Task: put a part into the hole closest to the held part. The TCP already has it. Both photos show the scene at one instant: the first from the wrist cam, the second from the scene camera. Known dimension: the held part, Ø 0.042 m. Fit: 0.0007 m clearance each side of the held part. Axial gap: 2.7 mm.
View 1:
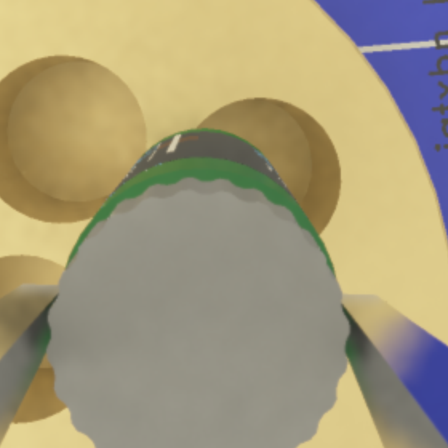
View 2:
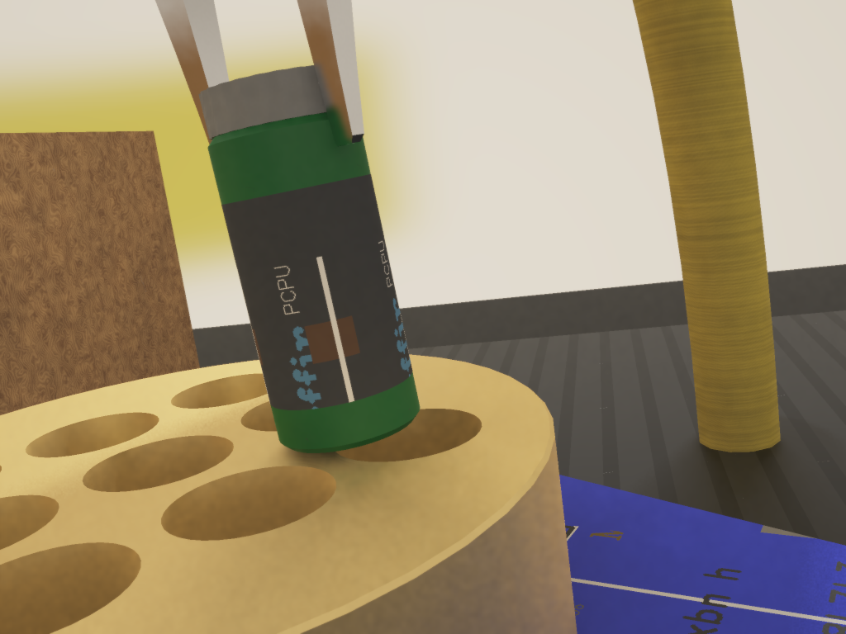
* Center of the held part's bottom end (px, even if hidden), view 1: (203, 208)
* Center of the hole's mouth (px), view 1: (259, 180)
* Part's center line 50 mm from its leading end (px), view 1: (201, 252)
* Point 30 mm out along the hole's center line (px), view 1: (276, 194)
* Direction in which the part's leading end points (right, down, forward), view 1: [-0.02, -0.03, 1.00]
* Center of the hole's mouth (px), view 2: (407, 433)
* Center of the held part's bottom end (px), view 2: (351, 428)
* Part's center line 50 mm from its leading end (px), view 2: (313, 261)
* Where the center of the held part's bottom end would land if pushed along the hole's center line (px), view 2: (352, 436)
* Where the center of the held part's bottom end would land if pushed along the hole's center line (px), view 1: (202, 207)

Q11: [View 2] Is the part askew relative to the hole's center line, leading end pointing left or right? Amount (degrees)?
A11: Right, 4 degrees

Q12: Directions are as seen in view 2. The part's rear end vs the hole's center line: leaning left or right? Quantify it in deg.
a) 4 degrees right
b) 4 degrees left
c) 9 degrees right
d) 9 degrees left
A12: b

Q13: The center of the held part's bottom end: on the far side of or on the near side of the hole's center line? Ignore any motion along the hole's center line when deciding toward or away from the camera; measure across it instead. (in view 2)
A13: Far side

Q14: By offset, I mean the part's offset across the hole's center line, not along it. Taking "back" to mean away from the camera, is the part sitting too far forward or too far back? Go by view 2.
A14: too far back

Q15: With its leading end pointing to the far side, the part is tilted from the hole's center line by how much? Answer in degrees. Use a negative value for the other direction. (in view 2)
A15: -1

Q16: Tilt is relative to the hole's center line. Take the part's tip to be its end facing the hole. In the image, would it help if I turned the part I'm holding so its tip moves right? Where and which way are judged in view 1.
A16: No
